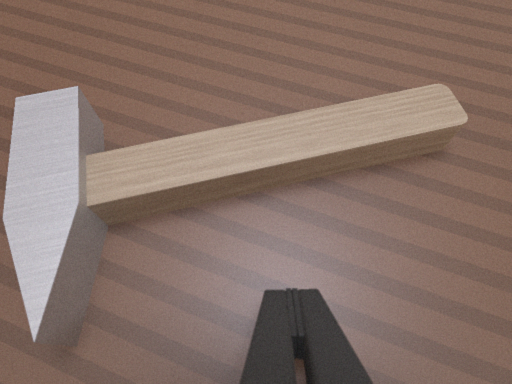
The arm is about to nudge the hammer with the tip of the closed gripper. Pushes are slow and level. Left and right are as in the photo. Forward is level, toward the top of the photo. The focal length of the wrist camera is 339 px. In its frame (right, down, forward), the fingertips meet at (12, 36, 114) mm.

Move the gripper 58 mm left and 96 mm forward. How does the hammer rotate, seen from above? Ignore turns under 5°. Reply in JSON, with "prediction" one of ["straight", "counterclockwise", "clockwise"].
{"prediction": "counterclockwise"}

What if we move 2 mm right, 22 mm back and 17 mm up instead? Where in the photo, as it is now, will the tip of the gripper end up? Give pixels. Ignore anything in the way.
(309, 373)
